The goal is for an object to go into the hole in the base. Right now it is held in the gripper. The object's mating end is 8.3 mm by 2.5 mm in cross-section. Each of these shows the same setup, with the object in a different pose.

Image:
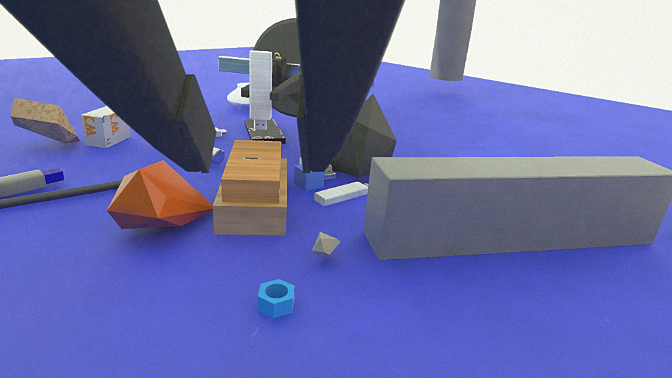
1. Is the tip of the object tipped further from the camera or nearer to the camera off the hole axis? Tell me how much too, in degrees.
0°
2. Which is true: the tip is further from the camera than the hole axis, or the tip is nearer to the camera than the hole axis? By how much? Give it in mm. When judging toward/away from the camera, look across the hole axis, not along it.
3 mm further
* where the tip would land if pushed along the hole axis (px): (260, 157)

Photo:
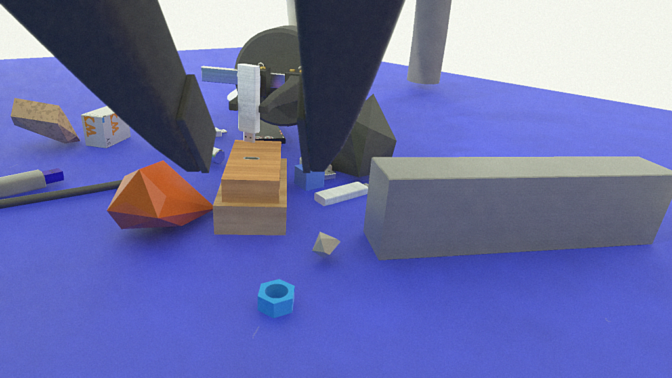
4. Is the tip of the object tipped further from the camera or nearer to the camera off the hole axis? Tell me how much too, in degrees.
0°
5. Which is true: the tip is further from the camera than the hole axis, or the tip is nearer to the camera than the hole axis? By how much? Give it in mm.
0 mm
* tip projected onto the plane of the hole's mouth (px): (249, 158)

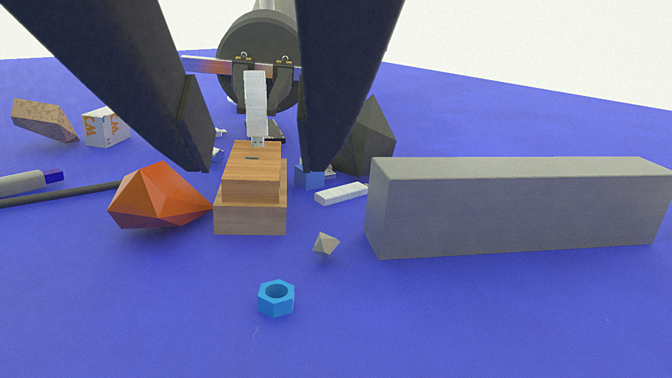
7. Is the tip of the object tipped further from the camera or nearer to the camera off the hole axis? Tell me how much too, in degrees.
13° nearer
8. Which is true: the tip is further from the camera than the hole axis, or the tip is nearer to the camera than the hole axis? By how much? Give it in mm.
0 mm
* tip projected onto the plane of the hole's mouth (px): (258, 158)

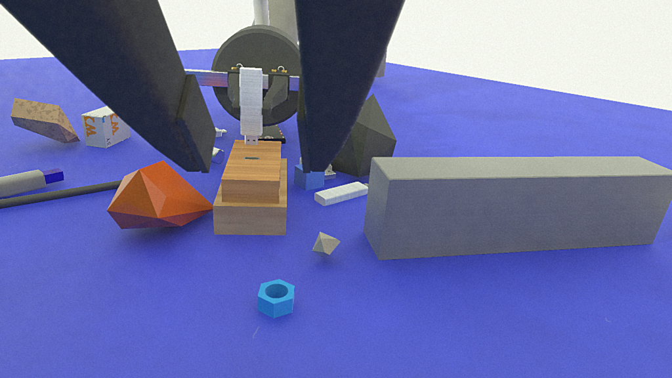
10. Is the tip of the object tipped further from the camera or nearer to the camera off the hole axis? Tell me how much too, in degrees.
0°
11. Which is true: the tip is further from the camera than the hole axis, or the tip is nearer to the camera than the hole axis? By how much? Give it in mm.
0 mm
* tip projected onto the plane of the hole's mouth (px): (251, 158)
